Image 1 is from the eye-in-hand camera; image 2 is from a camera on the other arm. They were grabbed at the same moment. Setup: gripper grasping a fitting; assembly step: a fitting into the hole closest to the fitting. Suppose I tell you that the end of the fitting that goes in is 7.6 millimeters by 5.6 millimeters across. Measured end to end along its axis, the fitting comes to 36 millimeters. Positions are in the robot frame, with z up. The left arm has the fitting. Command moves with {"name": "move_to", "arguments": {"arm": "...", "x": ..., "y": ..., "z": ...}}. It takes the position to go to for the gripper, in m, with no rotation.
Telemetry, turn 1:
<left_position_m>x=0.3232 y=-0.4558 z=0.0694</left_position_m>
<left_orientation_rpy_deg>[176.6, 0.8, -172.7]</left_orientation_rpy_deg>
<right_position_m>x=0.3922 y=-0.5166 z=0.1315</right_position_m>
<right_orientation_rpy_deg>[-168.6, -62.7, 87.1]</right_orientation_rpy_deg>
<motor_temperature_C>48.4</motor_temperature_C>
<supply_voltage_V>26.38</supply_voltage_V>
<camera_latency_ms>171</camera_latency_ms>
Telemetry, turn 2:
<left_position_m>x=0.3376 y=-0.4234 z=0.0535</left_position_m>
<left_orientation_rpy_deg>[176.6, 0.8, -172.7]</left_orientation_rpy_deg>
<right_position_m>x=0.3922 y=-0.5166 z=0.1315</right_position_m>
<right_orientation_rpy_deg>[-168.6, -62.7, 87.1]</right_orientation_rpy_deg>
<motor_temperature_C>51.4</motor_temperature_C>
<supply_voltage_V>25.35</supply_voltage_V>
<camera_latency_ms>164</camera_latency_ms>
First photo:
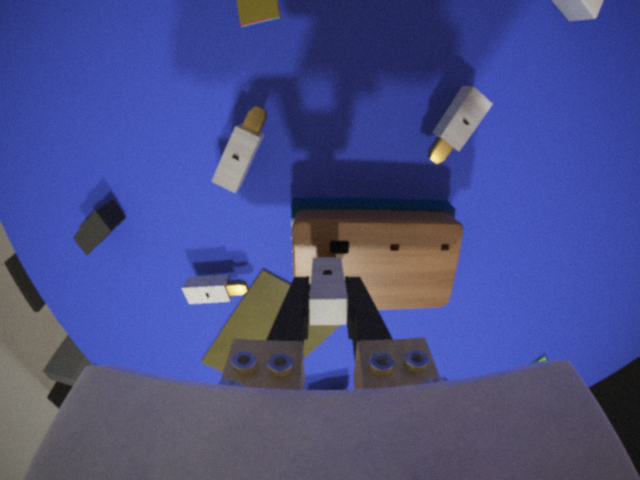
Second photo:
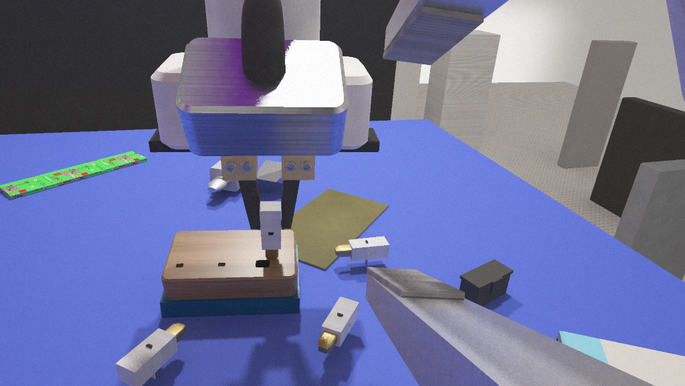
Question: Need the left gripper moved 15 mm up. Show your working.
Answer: Now at x=0.3376 y=-0.4234 z=0.0535
Move by x=0.0000 y=0.0000 z=0.0150
x: 0.3376 + 0.0000 = 0.3376
y: -0.4234 + 0.0000 = -0.4234
z: 0.0535 + 0.0150 = 0.0685
Answer: {"name": "move_to", "arguments": {"arm": "left", "x": 0.3376, "y": -0.4234, "z": 0.0685}}
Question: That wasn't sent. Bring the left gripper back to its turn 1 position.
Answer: {"name": "move_to", "arguments": {"arm": "left", "x": 0.3232, "y": -0.4558, "z": 0.0694}}
